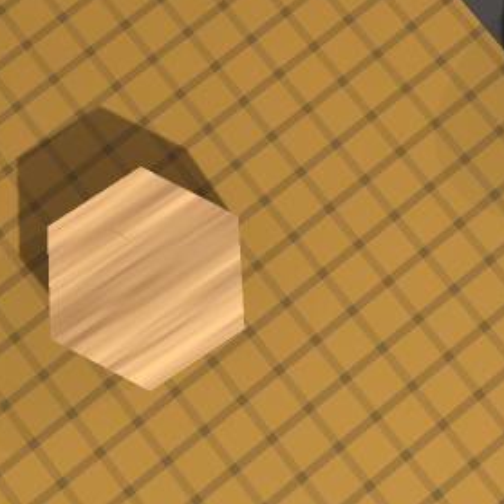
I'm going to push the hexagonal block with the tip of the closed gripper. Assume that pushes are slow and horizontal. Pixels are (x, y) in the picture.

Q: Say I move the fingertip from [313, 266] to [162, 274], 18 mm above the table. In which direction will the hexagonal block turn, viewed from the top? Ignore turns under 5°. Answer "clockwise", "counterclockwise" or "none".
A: none
